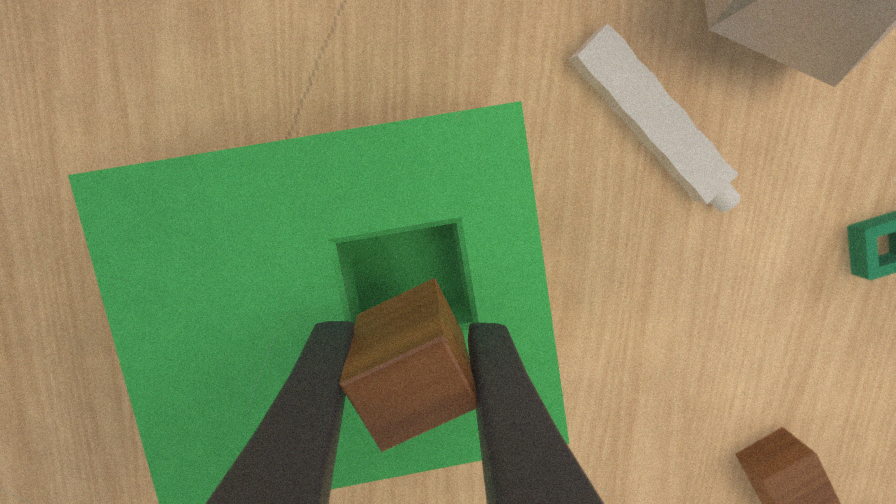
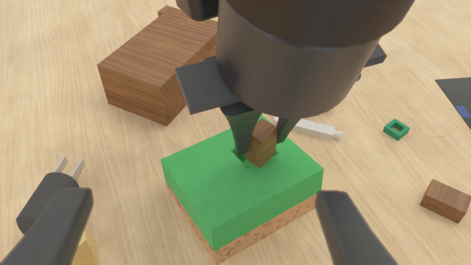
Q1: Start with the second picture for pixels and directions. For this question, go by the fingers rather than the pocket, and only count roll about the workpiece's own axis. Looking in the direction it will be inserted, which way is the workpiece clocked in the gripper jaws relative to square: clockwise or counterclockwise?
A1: Counterclockwise

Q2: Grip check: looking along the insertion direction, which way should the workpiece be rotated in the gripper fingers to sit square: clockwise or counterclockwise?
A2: Clockwise

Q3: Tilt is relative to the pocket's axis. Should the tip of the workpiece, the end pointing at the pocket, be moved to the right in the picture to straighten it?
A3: Yes

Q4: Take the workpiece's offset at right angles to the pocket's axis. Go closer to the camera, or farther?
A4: Farther.

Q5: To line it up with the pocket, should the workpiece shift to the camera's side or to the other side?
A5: the other side

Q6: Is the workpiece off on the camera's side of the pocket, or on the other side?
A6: the camera's side

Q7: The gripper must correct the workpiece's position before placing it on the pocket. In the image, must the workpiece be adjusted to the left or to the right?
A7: To the left

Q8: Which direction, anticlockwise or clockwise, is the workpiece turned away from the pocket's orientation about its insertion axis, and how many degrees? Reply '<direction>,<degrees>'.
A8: anticlockwise,16

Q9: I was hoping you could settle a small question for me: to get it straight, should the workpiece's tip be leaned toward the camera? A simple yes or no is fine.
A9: Yes

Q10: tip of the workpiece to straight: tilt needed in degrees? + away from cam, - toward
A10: -7°

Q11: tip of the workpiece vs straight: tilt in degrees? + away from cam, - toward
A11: +7°
